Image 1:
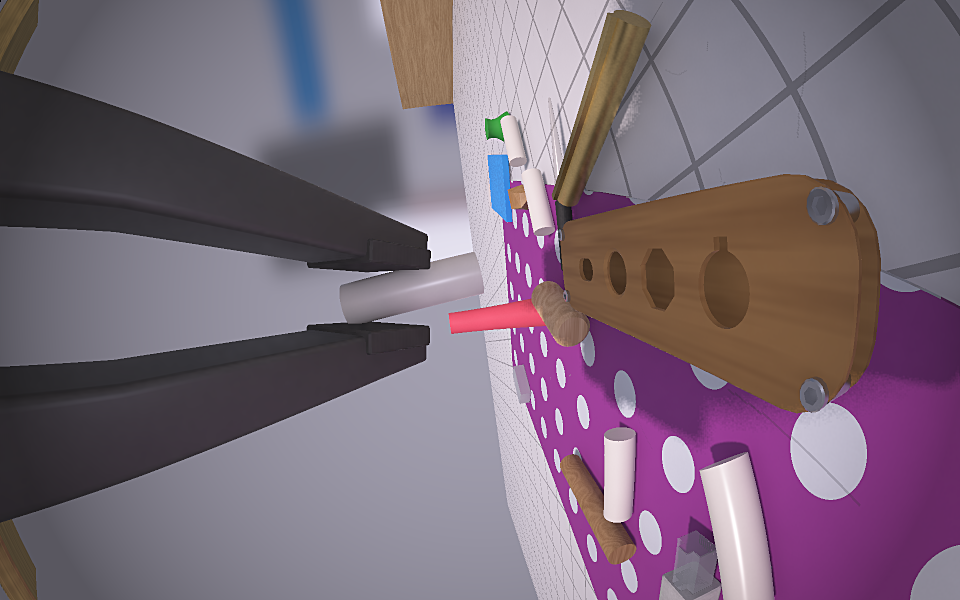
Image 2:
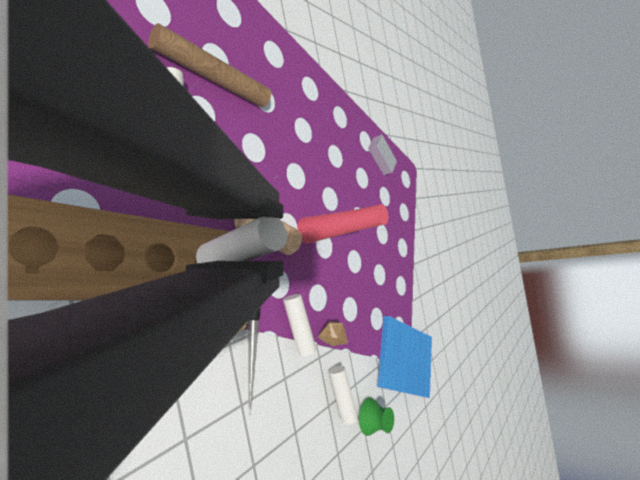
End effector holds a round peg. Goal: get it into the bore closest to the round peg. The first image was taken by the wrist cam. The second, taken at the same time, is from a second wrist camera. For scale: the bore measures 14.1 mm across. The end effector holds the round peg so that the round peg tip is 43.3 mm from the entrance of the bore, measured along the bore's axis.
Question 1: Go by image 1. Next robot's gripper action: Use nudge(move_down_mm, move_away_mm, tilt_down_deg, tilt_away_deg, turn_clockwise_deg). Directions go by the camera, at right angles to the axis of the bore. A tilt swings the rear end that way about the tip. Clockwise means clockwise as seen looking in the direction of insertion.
nudge(4.9, 1.8, -7, 2, 0)
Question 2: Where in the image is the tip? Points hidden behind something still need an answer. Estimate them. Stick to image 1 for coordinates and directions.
(478, 272)
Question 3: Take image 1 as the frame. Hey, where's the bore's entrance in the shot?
(614, 273)
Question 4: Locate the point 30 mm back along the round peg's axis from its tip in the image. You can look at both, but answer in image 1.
(377, 297)
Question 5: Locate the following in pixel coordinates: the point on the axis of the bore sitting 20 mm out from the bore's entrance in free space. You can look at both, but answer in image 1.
(555, 280)
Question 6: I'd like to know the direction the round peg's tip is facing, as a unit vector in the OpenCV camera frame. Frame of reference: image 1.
[0.96, -0.24, 0.11]
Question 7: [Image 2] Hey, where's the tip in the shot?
(210, 258)
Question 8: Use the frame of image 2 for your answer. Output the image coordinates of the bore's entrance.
(161, 257)
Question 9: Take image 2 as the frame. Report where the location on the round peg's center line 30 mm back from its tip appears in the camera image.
(255, 239)
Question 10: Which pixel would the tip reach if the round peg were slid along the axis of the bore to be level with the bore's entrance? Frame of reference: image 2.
(158, 267)
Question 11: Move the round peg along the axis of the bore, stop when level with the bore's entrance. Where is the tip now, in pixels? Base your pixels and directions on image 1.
(615, 257)
